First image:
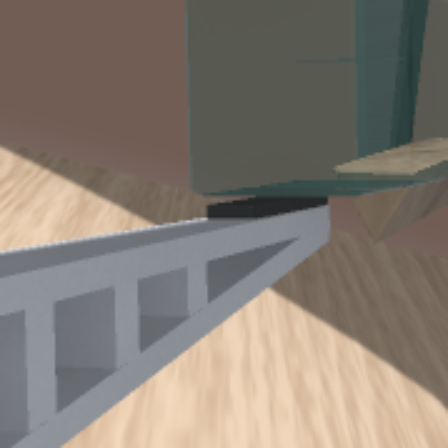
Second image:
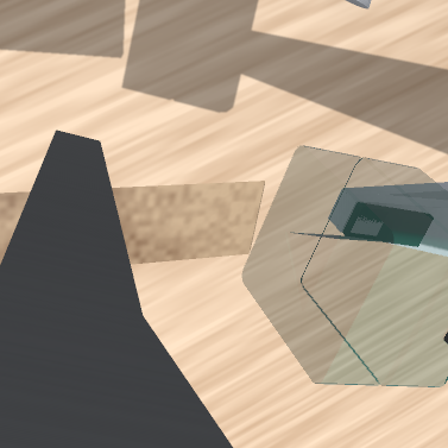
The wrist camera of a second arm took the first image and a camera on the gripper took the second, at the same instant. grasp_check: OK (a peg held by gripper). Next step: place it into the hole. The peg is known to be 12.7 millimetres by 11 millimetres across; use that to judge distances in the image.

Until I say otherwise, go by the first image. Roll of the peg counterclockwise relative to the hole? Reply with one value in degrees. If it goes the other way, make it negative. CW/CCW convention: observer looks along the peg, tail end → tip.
+3

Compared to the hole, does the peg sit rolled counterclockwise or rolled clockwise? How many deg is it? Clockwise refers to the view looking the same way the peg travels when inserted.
counterclockwise, 3 degrees

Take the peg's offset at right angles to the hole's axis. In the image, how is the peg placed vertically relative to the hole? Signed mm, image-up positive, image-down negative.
-15.6 mm

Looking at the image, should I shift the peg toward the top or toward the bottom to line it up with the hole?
Shift it toward the top of the image.

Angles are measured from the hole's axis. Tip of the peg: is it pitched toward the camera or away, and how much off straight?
Toward, 10°

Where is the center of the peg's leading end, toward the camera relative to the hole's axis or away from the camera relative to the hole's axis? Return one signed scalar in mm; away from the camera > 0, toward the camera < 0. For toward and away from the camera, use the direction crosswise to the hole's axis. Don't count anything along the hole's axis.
+2.2

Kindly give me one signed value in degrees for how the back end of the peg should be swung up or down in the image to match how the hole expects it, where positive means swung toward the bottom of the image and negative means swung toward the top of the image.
+4°

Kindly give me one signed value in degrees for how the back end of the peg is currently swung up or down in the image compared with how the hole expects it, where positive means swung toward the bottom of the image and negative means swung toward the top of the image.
-4°
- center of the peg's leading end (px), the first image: (374, 195)
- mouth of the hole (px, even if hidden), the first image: (368, 86)
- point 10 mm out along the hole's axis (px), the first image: (402, 86)
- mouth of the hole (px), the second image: (308, 259)
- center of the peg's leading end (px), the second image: (248, 207)
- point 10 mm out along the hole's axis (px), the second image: (249, 253)
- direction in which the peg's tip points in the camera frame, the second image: [0.90, -0.07, 0.42]
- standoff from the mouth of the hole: 2.2 mm
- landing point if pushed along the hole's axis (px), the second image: (260, 208)
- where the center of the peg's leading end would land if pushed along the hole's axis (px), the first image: (366, 196)
